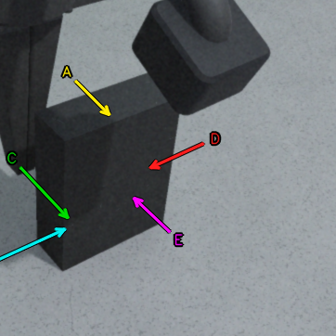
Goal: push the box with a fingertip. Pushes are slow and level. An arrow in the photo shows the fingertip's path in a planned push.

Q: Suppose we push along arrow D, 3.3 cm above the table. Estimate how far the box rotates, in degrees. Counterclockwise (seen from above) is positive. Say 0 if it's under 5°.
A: 0
